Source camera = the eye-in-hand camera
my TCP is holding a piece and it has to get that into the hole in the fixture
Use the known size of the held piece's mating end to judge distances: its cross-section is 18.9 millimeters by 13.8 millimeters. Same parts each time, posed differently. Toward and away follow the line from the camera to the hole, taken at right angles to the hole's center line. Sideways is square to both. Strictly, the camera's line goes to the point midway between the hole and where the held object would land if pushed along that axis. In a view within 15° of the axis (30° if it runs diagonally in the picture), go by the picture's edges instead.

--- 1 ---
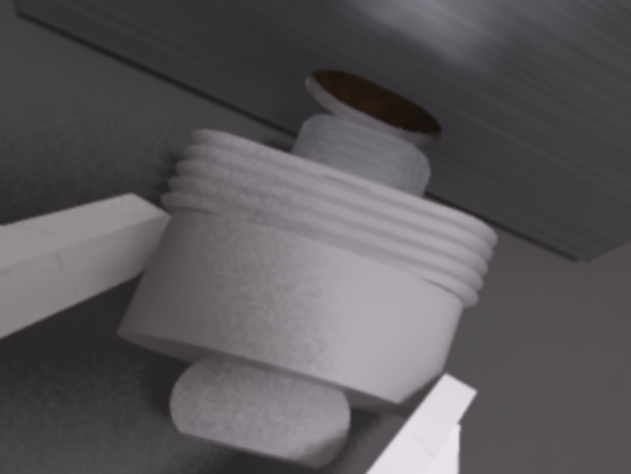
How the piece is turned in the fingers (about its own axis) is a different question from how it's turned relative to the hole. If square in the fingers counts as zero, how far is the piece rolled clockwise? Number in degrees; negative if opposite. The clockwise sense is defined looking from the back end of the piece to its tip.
1

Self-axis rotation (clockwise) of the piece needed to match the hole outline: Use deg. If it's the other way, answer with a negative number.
14

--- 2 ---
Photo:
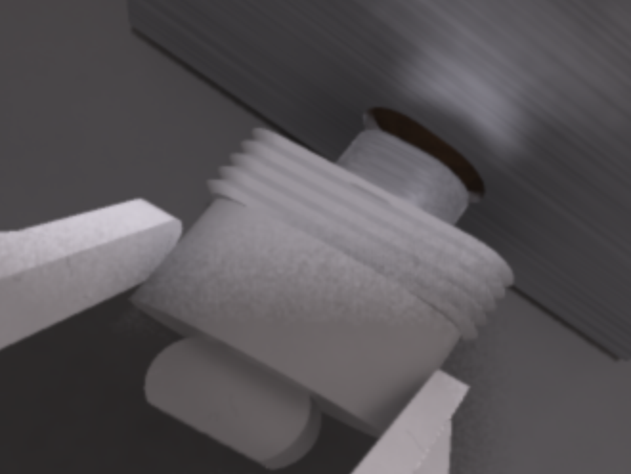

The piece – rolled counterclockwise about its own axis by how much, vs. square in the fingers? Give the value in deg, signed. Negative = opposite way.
12

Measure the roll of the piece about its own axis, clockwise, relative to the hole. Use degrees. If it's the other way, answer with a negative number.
-20

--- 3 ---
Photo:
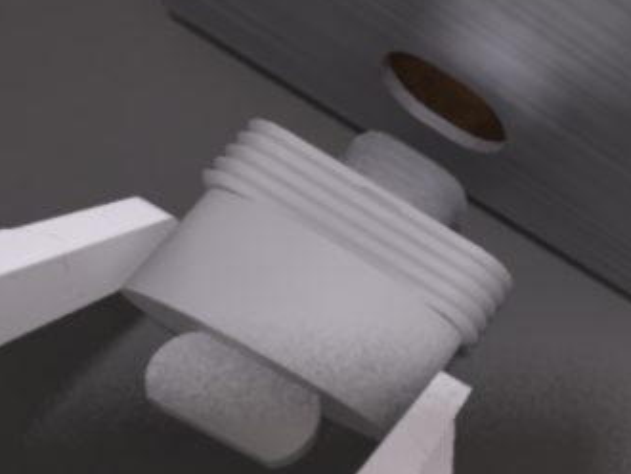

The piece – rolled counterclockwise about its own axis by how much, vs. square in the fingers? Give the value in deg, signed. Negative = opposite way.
0

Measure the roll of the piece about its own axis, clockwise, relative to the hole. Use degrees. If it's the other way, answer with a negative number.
0

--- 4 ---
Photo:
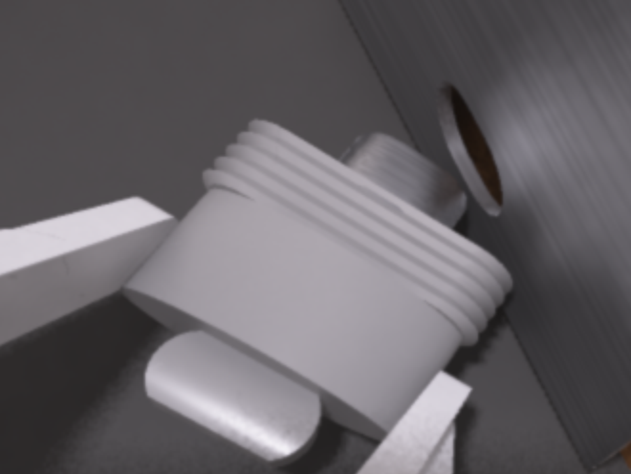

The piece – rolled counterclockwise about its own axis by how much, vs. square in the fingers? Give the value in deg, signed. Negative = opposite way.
0

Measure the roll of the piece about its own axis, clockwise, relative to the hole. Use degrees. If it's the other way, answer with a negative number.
0

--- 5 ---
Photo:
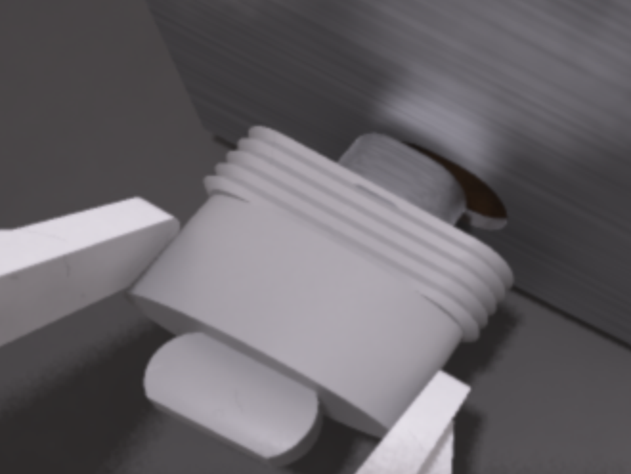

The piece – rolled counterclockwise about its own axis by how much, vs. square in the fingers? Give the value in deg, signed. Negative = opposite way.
7

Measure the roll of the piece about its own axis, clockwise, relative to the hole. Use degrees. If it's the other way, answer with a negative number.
4

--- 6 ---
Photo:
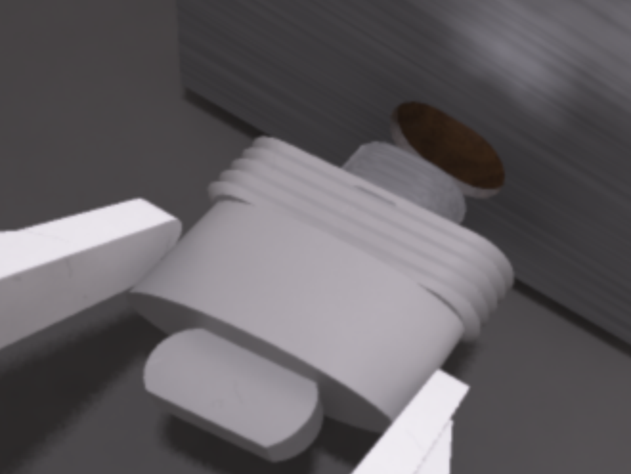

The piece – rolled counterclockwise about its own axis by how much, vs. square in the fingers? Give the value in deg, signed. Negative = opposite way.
12

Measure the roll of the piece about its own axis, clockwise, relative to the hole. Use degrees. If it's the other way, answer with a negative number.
-9
